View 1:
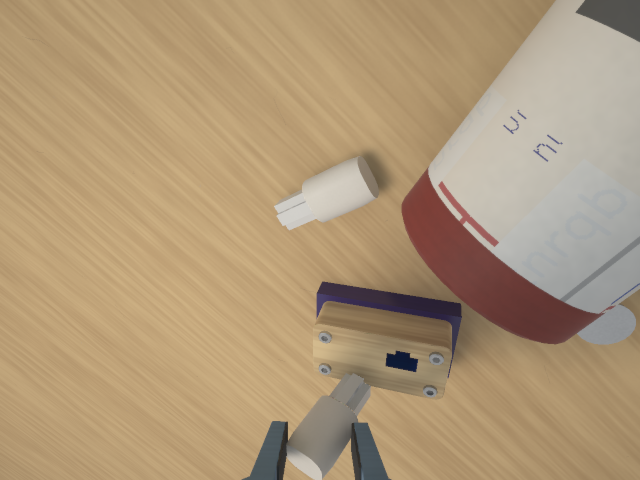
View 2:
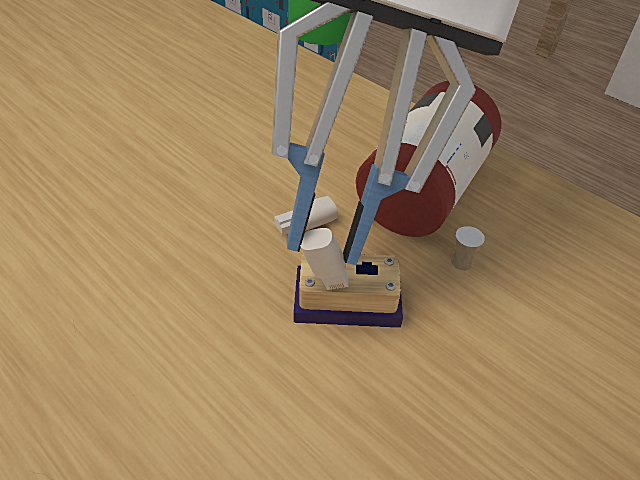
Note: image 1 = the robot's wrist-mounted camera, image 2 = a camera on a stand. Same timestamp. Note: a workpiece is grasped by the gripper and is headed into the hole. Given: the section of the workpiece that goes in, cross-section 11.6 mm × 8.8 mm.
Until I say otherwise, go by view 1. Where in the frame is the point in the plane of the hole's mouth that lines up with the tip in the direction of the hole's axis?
(359, 378)

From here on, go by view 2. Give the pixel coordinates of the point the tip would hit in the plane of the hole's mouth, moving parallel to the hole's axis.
(337, 287)

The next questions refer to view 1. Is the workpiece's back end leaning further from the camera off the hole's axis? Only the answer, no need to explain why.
Yes

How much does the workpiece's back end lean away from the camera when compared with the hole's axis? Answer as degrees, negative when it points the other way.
+6

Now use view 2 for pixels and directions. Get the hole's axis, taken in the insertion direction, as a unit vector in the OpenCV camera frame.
[-0.03, 0.69, 0.73]

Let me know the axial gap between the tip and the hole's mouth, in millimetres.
3 mm

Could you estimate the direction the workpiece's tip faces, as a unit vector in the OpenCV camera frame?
[0.30, 0.61, 0.73]

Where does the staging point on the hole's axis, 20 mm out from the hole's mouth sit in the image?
(370, 245)

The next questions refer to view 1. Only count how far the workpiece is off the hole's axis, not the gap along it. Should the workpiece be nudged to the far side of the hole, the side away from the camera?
No

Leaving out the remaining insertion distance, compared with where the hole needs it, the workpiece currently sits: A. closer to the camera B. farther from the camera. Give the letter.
B

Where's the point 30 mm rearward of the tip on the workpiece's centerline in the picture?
(317, 442)

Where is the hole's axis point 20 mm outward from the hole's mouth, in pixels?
(396, 403)

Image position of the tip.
(358, 384)

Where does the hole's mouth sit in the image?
(401, 362)

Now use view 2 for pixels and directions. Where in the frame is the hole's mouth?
(366, 269)

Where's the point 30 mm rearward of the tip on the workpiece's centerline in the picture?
(321, 249)

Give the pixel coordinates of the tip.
(337, 283)

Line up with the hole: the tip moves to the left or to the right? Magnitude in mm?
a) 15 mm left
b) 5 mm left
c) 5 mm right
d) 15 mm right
d

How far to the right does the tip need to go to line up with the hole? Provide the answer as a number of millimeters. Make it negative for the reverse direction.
+15
